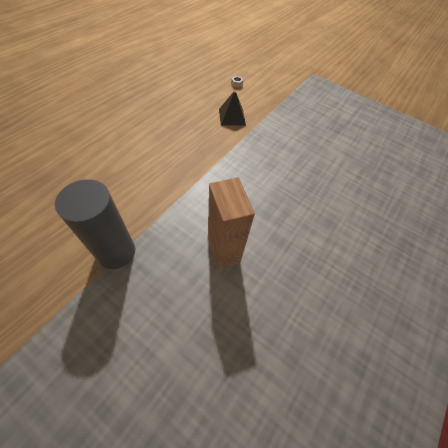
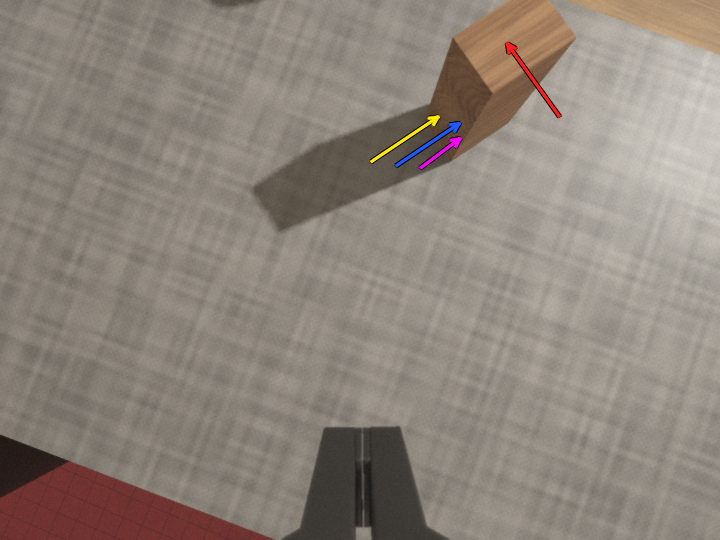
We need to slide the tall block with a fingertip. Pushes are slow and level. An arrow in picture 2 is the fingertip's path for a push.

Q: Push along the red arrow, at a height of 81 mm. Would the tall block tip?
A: Yes
